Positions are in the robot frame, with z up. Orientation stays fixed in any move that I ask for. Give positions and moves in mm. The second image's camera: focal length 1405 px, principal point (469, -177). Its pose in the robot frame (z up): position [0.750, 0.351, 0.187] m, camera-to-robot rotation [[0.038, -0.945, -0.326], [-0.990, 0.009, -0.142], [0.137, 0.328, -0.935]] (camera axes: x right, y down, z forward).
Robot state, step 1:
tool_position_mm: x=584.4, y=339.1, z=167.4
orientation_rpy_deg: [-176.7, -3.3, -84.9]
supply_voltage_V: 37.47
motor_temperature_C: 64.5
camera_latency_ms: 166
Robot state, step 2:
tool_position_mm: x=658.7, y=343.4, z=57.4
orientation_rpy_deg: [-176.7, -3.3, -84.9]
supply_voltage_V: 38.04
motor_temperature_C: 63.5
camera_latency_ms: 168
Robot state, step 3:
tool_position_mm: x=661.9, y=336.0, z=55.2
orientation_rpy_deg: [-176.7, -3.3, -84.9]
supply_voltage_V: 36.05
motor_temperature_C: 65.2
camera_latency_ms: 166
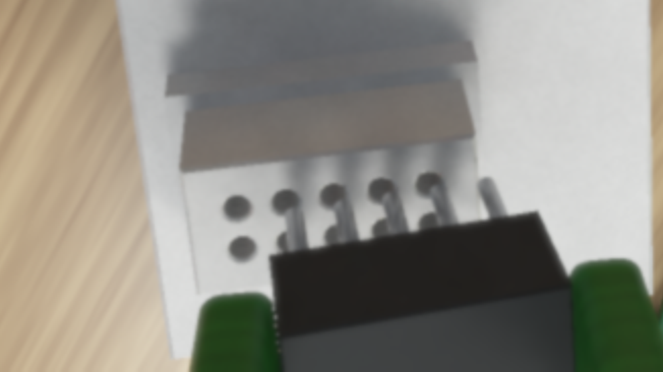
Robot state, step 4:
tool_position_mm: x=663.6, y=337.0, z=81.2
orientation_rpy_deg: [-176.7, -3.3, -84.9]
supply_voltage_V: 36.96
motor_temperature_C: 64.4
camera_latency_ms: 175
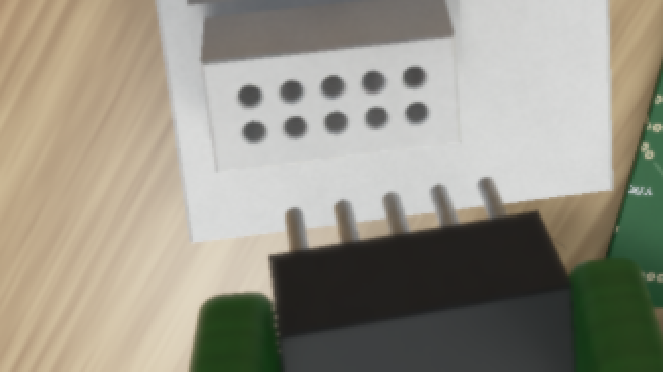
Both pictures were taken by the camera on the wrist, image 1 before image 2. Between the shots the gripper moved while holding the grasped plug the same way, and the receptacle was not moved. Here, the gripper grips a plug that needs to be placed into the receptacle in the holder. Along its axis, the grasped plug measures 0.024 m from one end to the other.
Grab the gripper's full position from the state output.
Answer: x=663.6, y=337.0, z=81.2
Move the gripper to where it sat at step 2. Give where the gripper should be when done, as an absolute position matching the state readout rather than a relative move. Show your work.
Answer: Now at x=663.6, y=337.0, z=81.2
Move by x=-4.9, y=6.4, z=-23.8
x: 663.6 - 4.9 = 658.7
y: 337.0 + 6.4 = 343.4
z: 81.2 - 23.8 = 57.4
=> x=658.7, y=343.4, z=57.4
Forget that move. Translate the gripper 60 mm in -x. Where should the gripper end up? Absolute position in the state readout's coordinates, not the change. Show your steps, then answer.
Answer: Now at x=663.6, y=337.0, z=81.2
Move by x=-60.0, y=0.0, z=0.0
x: 663.6 - 60.0 = 603.6
y: 337.0 + 0.0 = 337.0
z: 81.2 + 0.0 = 81.2
=> x=603.6, y=337.0, z=81.2
